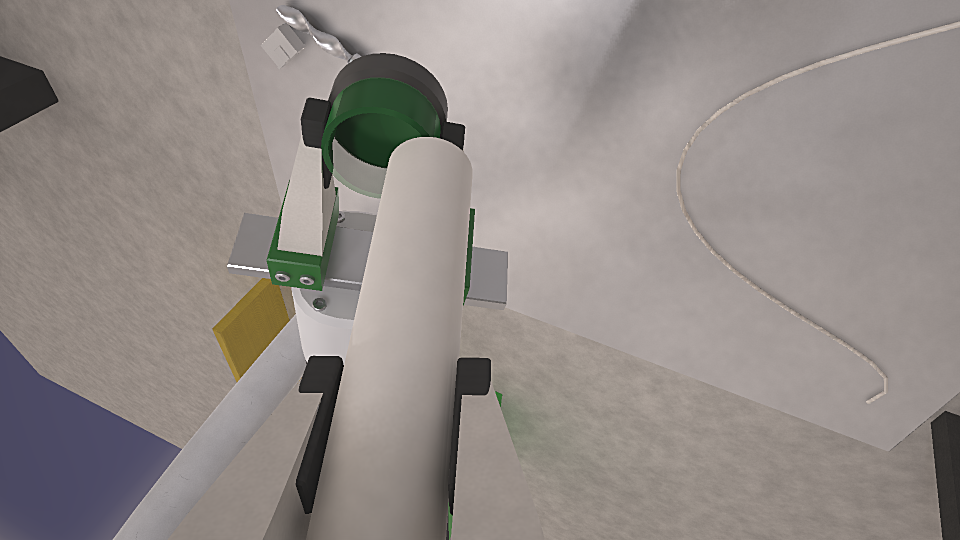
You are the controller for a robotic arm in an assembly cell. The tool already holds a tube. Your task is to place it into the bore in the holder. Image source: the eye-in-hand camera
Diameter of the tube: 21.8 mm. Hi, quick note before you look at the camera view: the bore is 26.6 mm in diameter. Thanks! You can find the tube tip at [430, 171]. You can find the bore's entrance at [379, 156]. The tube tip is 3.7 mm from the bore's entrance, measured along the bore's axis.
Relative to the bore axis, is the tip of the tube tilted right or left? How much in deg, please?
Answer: Right, 1°

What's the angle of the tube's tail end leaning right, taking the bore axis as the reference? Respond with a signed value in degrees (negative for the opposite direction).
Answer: -1

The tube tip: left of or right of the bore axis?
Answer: Right

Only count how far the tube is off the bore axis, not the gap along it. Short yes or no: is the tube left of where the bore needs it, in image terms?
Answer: No
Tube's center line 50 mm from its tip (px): [407, 331]
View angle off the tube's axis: 41°
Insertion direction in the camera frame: [0.02, -0.76, 0.65]
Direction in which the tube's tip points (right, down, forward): [0.04, -0.76, 0.65]
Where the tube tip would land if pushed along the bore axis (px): [431, 162]
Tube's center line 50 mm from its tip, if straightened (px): [412, 331]
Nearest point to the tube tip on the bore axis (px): [377, 165]
